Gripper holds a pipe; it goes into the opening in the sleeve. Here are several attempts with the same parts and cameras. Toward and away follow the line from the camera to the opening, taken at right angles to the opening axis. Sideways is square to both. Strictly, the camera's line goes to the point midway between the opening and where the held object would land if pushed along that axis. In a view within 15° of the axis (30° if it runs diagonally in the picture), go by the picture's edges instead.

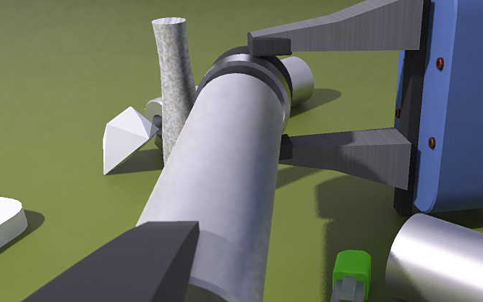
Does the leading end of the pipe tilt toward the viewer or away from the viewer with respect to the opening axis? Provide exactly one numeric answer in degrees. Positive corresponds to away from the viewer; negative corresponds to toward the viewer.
-4.1

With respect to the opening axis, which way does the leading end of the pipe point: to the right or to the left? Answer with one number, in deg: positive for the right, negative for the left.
-2.2

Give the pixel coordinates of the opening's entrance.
(242, 108)

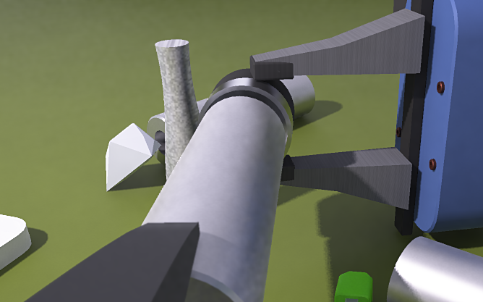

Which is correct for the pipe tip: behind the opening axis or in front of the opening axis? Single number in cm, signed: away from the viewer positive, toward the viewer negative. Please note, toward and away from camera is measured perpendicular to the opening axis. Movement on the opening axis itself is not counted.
0.0

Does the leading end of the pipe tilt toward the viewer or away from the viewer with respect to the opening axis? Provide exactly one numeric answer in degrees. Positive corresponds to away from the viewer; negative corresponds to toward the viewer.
0.0

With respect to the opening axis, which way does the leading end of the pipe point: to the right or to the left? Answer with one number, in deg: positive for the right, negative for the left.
0.0

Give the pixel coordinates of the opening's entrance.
(244, 132)

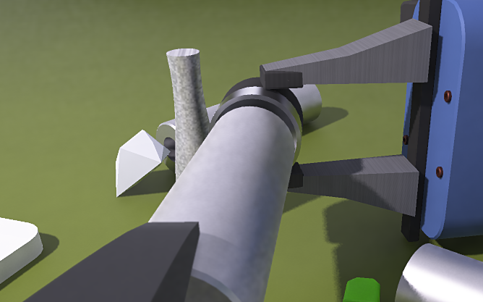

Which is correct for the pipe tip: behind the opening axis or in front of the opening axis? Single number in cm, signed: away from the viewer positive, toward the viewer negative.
0.0

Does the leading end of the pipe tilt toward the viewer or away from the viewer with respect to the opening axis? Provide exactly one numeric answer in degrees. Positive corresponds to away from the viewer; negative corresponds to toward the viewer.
1.0

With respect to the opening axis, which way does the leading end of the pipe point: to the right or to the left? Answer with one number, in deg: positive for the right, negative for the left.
1.9

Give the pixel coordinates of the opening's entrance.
(254, 140)

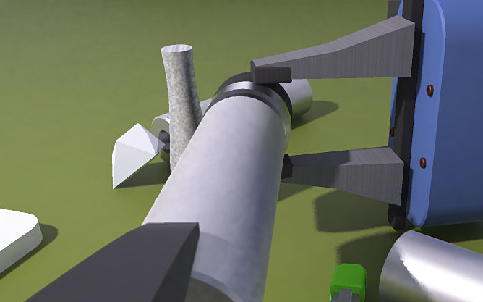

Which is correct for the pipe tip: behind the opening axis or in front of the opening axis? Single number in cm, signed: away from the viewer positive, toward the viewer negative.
-0.5

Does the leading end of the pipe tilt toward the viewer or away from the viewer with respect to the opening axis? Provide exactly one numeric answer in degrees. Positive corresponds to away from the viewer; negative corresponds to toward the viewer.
0.1

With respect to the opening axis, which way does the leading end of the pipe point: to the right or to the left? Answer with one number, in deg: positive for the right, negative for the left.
0.2

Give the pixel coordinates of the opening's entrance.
(245, 132)

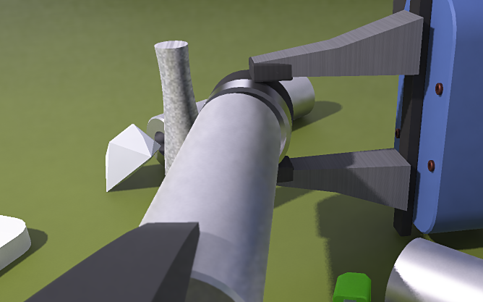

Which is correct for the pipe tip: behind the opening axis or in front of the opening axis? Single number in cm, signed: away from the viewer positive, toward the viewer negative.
-0.1

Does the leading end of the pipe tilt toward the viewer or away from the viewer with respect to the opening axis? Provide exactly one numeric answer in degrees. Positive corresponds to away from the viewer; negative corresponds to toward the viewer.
-0.2

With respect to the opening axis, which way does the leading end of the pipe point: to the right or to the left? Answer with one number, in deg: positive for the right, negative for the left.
-1.2

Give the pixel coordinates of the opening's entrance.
(243, 133)

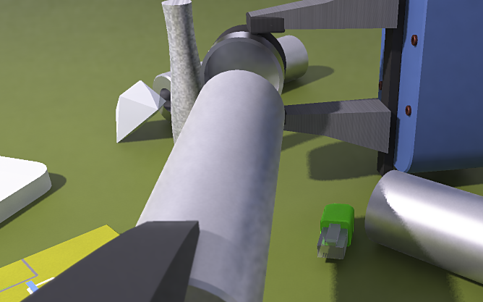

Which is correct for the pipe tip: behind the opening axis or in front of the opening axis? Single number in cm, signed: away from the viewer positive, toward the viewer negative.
-0.3

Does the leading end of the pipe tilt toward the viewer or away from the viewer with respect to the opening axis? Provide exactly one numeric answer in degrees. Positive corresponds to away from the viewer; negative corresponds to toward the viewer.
-3.3

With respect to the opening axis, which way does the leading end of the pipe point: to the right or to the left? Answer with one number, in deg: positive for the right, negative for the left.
-1.4

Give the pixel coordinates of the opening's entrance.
(241, 79)

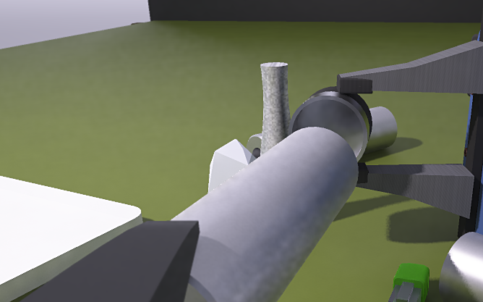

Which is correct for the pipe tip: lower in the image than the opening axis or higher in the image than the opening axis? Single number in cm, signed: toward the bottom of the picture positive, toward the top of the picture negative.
0.2

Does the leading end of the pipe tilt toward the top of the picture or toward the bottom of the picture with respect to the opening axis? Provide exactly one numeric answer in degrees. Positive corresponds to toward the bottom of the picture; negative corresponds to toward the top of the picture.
-0.3

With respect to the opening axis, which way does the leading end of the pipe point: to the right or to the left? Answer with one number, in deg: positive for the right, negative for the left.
6.1

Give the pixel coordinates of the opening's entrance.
(327, 135)

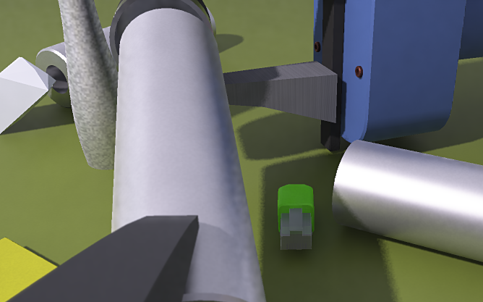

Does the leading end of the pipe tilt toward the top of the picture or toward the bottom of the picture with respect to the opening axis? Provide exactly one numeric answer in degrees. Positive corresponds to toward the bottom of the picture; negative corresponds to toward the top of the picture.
-14.0

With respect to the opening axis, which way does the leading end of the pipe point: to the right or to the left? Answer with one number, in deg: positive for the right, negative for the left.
-0.6

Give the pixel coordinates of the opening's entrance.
(163, 43)
